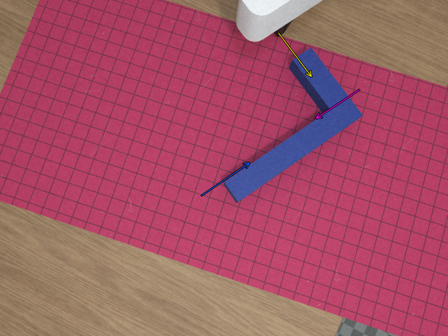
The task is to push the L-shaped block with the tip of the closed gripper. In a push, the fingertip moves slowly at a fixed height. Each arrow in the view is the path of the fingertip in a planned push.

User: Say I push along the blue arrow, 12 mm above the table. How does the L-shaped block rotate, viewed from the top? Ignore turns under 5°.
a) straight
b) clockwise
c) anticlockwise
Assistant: a
